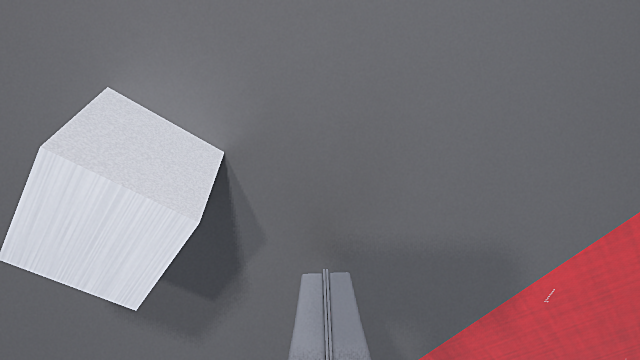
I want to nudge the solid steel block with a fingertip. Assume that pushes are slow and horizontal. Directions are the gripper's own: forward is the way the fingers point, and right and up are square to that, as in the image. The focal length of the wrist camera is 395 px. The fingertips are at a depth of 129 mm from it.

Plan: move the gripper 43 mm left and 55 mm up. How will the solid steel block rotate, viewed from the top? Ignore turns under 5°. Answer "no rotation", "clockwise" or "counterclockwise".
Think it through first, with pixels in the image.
The push goes from (326, 285) to (147, 141).
In the image, it goes mostly left.
The center of mass is at (122, 200). Projected to the push's height, it's at (128, 191).
The push's line passes above the center of mass.
Pushing left, above the center of mass, turns it counterclockwise.
Answer: counterclockwise

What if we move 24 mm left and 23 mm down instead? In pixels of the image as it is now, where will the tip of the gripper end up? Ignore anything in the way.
(260, 330)
